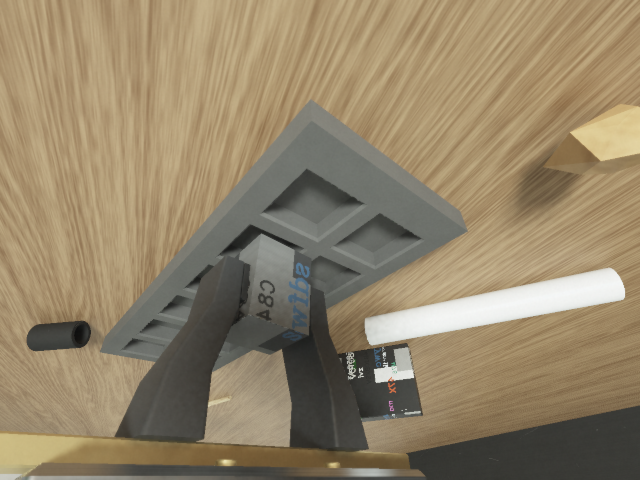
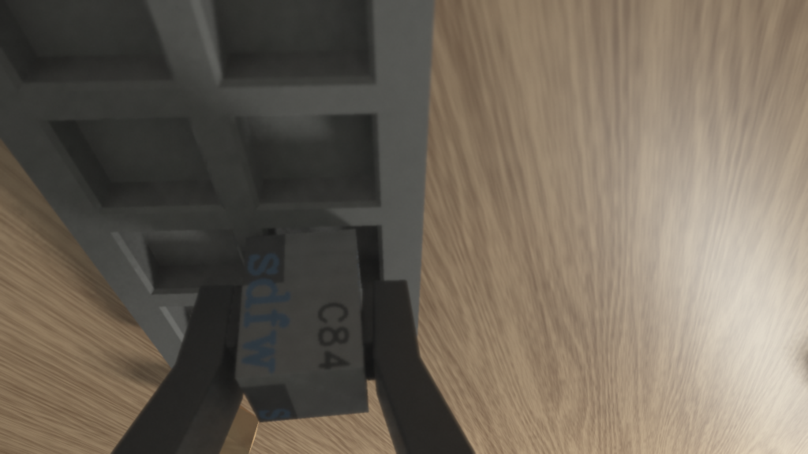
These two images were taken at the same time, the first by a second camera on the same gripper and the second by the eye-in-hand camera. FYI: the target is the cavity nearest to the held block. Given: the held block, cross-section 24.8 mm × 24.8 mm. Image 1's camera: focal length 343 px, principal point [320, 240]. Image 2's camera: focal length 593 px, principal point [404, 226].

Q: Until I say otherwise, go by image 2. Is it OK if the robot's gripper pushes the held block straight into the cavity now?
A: Not yet. Tilt the held block's tail end 3.3° to the left, pivoting on its leading end. Shift the held block 5 mm to the right. Then slide it straight in.
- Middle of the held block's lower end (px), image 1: [270, 259]
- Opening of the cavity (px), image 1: [261, 253]
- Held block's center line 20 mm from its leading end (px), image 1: [264, 301]
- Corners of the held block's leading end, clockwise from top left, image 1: [229, 261], [261, 233], [311, 258], [277, 282]
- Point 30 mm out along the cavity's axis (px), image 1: [256, 321]
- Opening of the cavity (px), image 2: [327, 260]
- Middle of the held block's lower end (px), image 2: [307, 262]
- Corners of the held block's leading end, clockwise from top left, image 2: [246, 236], [355, 228], [361, 285], [266, 293]
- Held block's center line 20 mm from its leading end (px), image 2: [307, 336]
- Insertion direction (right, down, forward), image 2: [-0.04, -0.80, 0.60]
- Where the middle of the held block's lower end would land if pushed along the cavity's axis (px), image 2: [308, 259]
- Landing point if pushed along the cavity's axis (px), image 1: [270, 258]
